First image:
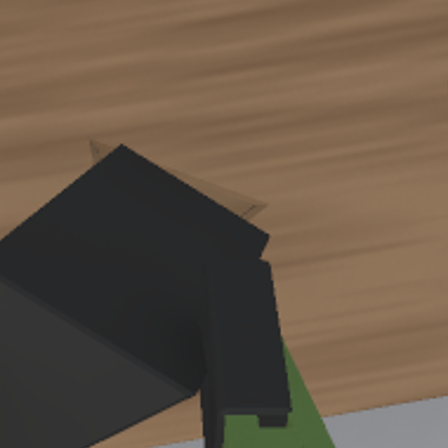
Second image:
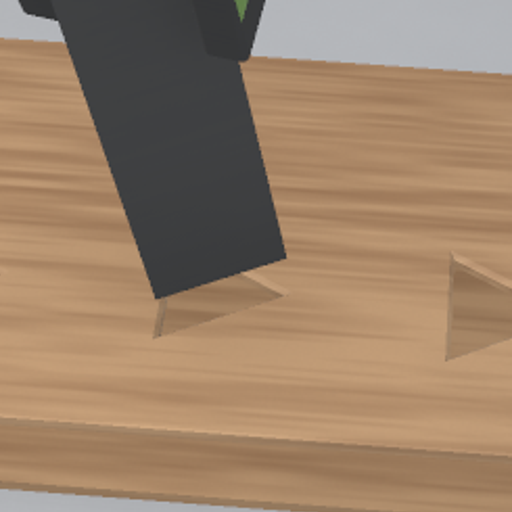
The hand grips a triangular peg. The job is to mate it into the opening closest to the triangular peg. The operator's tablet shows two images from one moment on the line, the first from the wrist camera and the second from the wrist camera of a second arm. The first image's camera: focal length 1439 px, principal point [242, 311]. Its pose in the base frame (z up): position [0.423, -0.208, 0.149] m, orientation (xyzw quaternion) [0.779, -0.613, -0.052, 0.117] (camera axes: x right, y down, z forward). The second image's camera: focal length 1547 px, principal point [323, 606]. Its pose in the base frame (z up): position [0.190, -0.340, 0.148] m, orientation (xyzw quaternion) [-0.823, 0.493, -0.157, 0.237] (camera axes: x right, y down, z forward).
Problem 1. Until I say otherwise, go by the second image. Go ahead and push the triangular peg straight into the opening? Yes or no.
No. Swing the triangular peg's tail end 11° right, pivoting on its tip. Twist it 10° counterclockwise, as seen from its tail end. Move the triangular peg 2 mm left. Then slide it straight in.
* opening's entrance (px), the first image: [160, 222]
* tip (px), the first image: [171, 230]
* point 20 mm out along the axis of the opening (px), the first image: [161, 248]
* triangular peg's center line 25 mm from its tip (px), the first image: [141, 270]
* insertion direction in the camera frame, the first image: [-0.06, -0.25, 0.97]
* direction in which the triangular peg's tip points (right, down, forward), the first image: [0.12, -0.27, 0.95]
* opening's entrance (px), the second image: [206, 286]
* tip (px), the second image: [213, 255]
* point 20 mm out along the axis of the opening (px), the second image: [202, 211]
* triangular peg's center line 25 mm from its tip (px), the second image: [183, 155]
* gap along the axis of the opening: 9 mm
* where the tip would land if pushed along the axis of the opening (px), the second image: [214, 286]
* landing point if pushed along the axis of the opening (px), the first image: [171, 220]
